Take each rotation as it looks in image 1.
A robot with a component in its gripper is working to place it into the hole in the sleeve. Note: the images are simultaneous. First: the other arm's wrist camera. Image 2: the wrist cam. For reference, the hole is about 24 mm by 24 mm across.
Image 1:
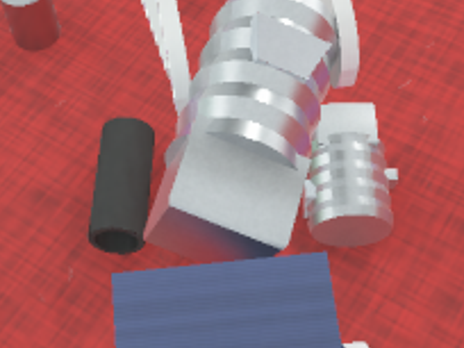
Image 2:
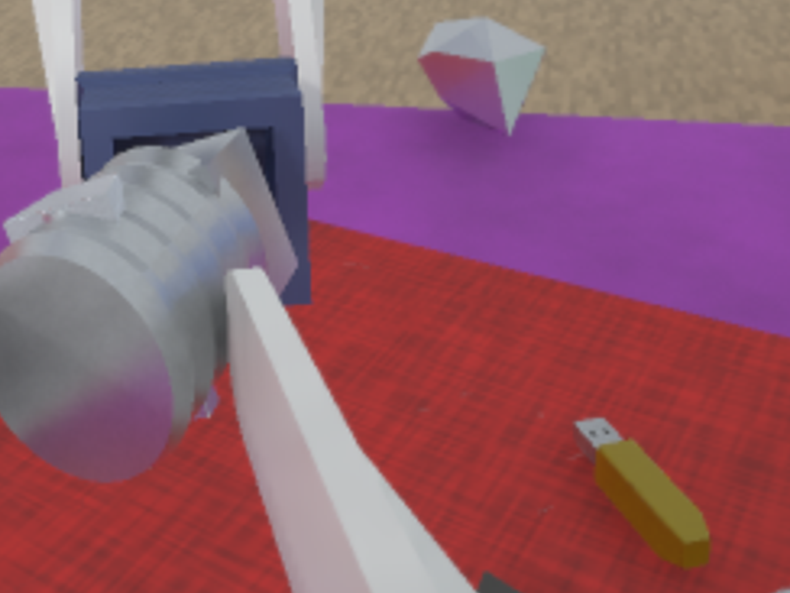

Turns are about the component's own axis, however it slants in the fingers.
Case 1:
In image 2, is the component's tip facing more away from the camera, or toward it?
away
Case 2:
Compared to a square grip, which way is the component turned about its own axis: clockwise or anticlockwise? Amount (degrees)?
clockwise, 19°
